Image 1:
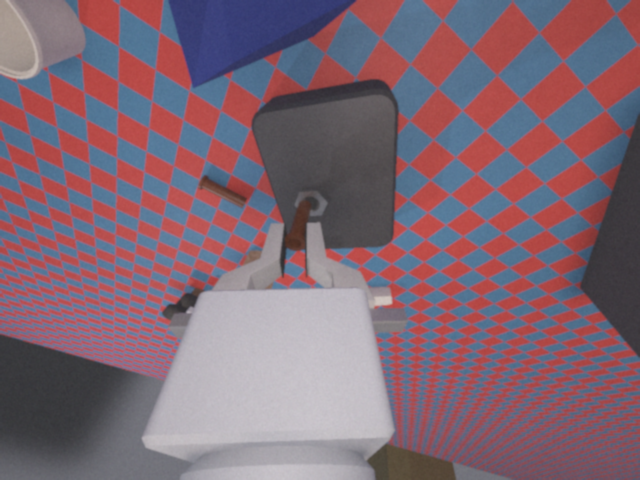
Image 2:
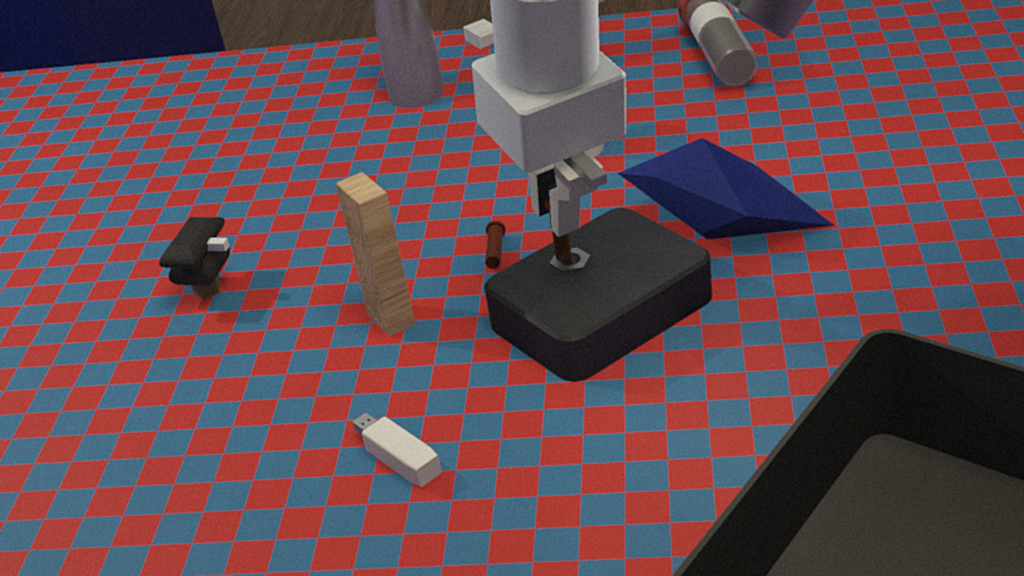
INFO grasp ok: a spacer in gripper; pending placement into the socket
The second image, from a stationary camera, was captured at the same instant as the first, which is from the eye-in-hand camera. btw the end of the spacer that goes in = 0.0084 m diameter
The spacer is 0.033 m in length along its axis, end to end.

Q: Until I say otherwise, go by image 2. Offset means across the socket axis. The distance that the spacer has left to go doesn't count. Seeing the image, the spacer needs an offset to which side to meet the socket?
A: The right

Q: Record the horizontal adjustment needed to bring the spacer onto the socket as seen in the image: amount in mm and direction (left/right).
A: 3.0 mm right

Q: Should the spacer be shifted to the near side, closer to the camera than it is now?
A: Yes

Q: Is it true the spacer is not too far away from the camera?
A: No

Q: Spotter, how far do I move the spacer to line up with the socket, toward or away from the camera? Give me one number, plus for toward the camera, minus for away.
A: +2.7 mm
